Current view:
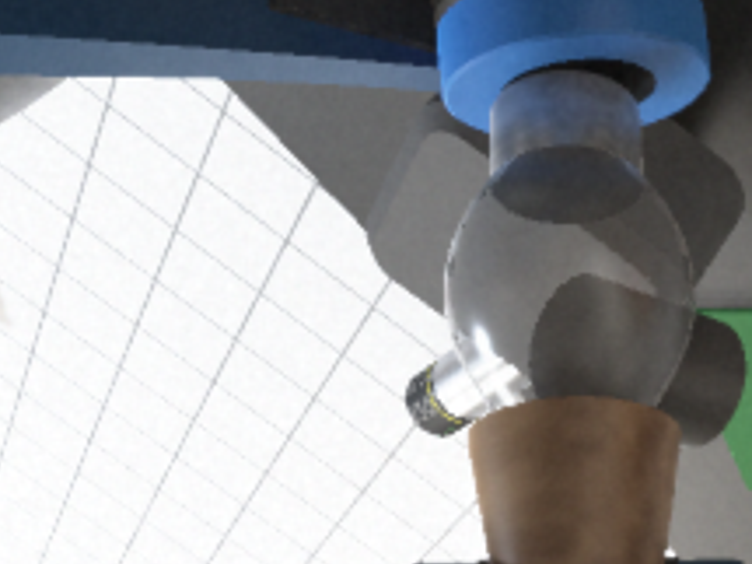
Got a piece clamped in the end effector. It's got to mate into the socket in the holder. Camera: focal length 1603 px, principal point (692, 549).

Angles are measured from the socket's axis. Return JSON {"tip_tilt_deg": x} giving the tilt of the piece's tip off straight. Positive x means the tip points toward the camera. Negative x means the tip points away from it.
{"tip_tilt_deg": -12}

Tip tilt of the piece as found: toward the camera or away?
As found, the tip is tilted 12° away from the camera.

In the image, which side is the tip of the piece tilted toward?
Right

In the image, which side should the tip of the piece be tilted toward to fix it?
Left

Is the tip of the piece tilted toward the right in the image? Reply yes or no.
yes

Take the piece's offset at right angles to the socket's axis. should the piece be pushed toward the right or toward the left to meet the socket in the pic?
toward the right

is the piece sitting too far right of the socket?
no
